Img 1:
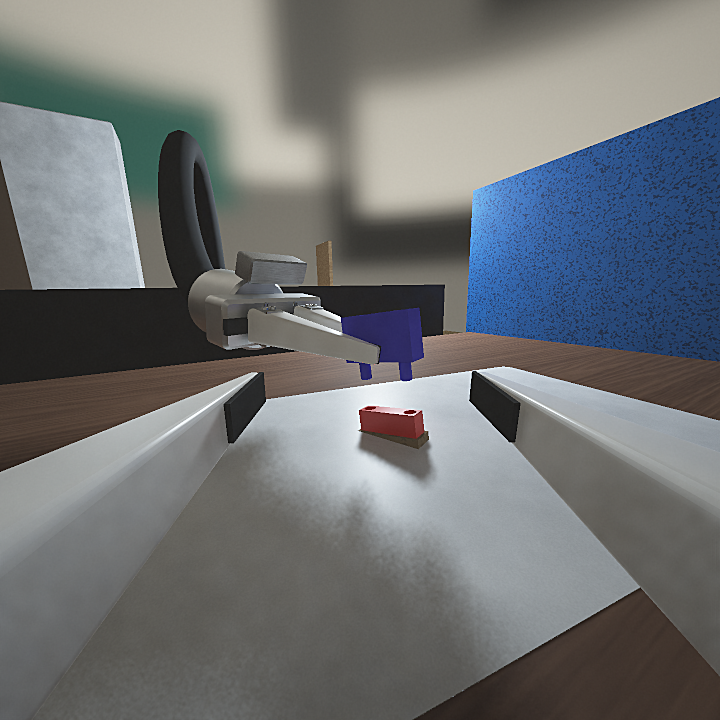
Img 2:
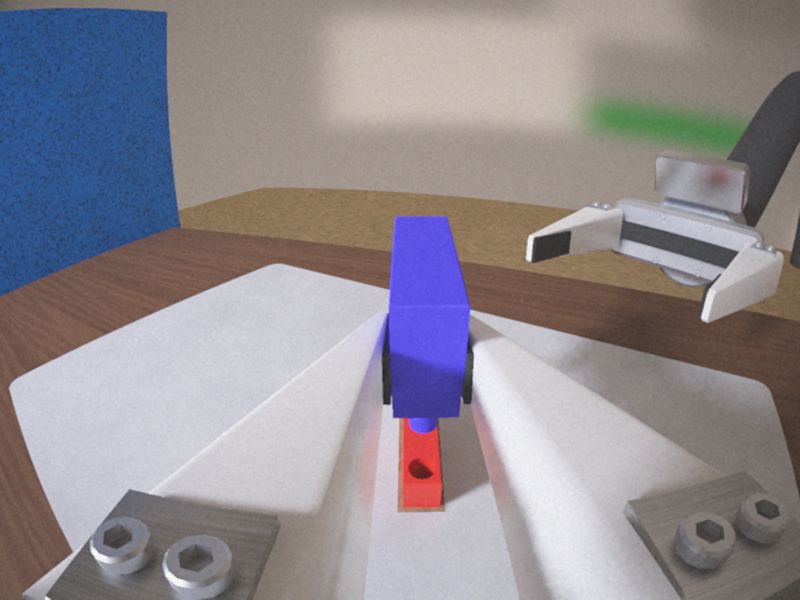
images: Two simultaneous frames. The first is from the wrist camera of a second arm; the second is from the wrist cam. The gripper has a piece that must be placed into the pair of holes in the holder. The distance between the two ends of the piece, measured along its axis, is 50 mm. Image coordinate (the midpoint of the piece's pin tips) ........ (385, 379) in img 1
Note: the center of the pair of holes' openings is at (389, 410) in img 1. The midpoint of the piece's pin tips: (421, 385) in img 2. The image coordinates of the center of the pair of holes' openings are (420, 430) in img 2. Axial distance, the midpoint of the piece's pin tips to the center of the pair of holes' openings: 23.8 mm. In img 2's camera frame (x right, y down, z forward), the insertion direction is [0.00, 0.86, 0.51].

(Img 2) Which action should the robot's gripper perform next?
It's lined up and straight, so slide it straight in.
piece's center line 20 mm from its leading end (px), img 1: (382, 353)
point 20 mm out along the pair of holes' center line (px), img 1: (386, 384)
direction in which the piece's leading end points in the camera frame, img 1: [0.12, 0.98, 0.14]
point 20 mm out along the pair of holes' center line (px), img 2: (421, 393)
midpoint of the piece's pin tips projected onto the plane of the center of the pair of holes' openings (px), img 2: (420, 430)
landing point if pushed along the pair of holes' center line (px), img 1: (389, 410)
